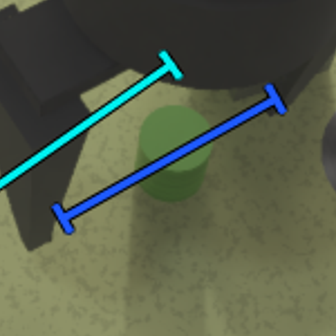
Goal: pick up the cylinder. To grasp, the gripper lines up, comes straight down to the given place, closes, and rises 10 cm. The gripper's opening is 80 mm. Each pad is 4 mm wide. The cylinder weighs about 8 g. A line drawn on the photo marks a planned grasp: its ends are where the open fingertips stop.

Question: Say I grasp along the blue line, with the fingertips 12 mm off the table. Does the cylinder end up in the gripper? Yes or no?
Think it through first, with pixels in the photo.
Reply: Open fingertips: (62, 218) and (275, 98)
Way in: clear.
The fingers overlap it by 10 mm from their tips.
Width at the pads: 21 mm
Once gripped, the pads press on it head-on.
Weight: about 8 g
Center of mass: (172, 154), 1 mm horizontally from the middle of where it's gripped
The pads can hold that.
Answer: Yes
